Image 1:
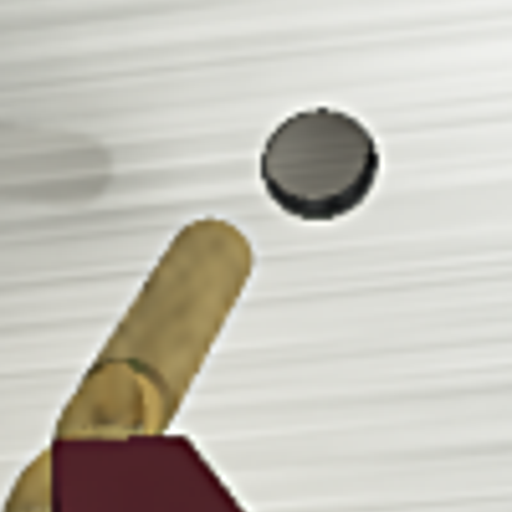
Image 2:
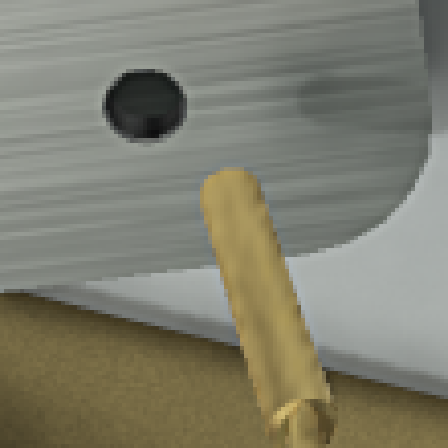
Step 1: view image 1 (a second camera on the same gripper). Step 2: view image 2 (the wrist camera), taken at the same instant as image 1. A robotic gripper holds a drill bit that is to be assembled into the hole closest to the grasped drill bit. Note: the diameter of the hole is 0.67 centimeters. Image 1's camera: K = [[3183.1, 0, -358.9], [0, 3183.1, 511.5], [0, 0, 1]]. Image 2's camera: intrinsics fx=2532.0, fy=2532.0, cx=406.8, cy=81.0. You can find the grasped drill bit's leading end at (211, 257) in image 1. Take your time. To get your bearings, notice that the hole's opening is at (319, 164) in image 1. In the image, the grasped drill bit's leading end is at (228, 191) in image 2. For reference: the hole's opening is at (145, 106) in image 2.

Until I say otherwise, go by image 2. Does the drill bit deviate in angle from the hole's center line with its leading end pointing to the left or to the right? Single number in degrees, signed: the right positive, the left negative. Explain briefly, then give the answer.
Leading end at (228, 191)
30 mm back along its center line: (301, 420)
If it were straight, that would be at (227, 414)
The difference has a component of 75.0 px to the right
At about 14.43 px/mm, that's 75.0 / 14.43 = 5.2 mm
Its tail end leans asin(5.2 / 30) = 10° that way, so its leading end points to the left
Answer: -10
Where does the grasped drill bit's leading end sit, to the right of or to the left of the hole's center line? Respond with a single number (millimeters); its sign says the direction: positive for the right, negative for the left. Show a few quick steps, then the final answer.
Leading end at (228, 191), hole at (145, 106)
Gap along the axis ≈ 16.7 mm
Pushed straight in, it lands at (229, 91)
Its miss has a component of 83.5 px to the right
Scale that way ≈ 11.76 px/mm
Offset = 83.5 / 11.76 = 7.1 mm
Answer: 7.1
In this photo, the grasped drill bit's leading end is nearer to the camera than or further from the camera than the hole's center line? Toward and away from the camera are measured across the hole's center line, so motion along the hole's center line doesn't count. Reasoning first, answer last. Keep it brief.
Image 2: leading end at (228, 191), hole at (145, 106)
Image 1: leading end at (211, 257), hole at (319, 164)
Let g be the gap along the axis, d the offset away from image 2's camera, and s the offset to the right in image 2
s ≈ 7.1 mm
In image 2 it looks 6.3 mm out along the axis: 0.48 g + 0.87 d - 0.03 s = 6.3
In image 1 it looks 3.7 mm out along the axis: 0.26 g - 0.91 d - 0.32 s = 3.7
Solving: g = 16.8 mm, d = -1.8 mm
Answer: nearer
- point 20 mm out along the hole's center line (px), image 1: (340, 252)
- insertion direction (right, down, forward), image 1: [0.14, -0.35, 0.93]
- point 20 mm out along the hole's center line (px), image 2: (136, 230)
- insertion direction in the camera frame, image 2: [-0.06, -0.47, 0.88]
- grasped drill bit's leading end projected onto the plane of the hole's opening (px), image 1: (203, 184)
